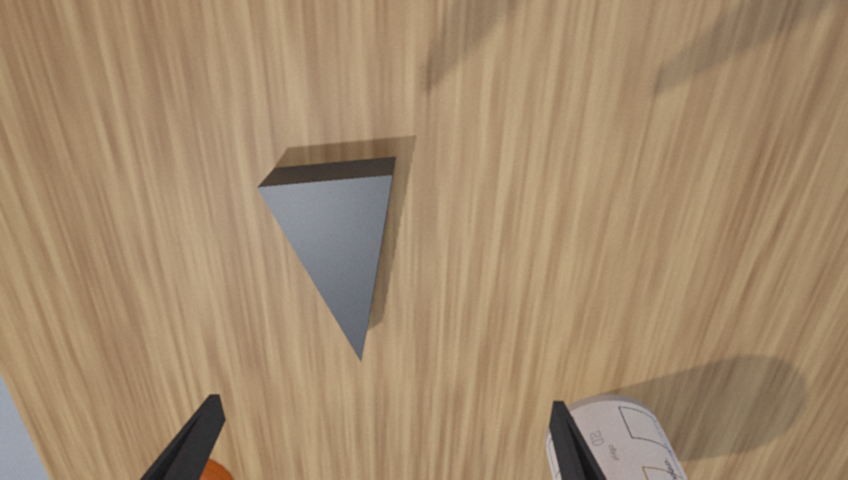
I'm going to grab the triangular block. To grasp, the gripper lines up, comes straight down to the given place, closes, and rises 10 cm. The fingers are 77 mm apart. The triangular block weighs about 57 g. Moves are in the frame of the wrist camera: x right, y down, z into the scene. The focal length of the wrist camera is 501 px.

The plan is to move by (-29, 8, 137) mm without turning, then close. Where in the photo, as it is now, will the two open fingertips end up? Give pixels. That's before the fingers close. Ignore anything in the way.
(274, 333) and (425, 335)

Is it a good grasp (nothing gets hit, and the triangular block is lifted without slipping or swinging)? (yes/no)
yes

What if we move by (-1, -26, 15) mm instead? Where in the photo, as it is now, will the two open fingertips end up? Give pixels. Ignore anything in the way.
(239, 289) and (530, 294)

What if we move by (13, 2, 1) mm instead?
(280, 415) and (605, 421)

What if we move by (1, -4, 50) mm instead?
(285, 344) and (515, 348)

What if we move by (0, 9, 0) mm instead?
(223, 446) and (550, 452)

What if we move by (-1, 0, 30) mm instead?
(260, 373) and (521, 378)
